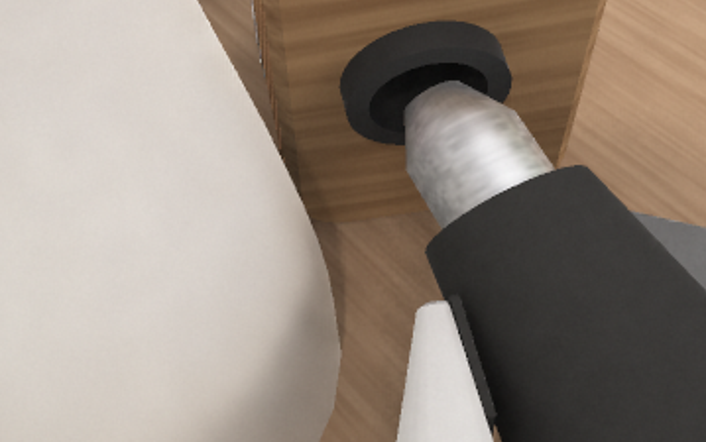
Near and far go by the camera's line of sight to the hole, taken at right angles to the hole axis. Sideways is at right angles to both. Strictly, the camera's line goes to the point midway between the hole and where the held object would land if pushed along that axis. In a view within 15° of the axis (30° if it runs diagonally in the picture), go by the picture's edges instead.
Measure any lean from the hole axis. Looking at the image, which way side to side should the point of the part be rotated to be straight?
Right
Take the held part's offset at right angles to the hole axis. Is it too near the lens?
Yes
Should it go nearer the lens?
No
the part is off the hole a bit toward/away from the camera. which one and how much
toward, 2.9 mm
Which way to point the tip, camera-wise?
Away from the camera.
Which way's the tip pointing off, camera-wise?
Toward the camera.
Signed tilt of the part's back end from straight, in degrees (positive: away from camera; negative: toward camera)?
+14°
